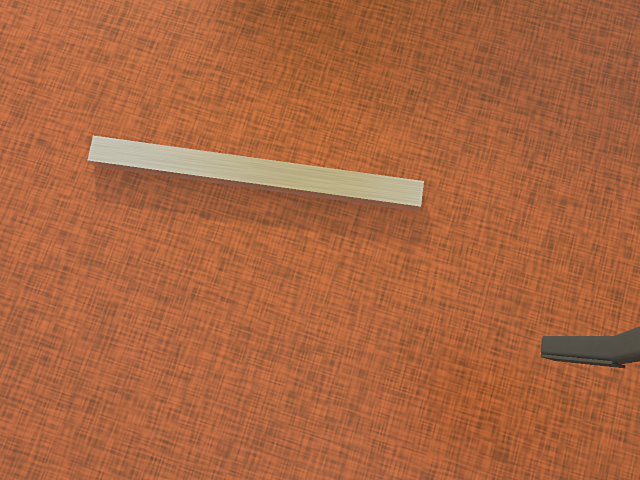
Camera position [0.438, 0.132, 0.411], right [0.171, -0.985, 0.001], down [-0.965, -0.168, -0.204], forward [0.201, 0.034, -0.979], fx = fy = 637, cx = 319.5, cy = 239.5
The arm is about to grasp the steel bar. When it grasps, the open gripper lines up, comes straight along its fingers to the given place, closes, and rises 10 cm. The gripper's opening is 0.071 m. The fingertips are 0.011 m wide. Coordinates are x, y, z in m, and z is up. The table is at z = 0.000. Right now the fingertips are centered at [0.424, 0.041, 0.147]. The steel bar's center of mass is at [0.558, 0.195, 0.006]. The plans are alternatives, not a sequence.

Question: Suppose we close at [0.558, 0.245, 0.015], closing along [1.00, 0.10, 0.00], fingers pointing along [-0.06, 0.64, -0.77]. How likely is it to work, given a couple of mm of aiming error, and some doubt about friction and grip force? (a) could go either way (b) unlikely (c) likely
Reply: a

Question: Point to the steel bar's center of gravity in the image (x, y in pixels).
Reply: [256, 173]

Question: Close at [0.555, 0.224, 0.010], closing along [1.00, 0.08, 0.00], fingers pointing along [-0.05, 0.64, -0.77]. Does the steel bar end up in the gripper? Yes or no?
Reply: Yes

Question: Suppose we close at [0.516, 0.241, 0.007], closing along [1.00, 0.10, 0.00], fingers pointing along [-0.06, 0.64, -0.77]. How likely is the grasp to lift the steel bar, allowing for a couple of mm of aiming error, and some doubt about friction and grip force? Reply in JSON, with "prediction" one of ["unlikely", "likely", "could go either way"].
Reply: {"prediction": "unlikely"}

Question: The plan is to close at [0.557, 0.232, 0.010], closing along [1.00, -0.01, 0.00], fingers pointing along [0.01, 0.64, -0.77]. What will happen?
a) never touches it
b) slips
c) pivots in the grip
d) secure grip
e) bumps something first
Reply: d

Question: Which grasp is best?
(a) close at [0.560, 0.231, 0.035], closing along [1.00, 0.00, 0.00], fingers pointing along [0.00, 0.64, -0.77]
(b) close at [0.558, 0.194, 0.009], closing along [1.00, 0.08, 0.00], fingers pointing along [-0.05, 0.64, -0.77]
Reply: (b)

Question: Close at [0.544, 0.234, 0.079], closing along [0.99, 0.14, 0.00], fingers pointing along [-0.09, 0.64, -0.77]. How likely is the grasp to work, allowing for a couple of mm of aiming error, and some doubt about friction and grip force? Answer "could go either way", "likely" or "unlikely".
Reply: unlikely

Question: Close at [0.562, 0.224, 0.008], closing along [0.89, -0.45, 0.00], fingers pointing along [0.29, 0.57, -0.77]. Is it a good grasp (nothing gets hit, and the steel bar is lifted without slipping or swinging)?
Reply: No
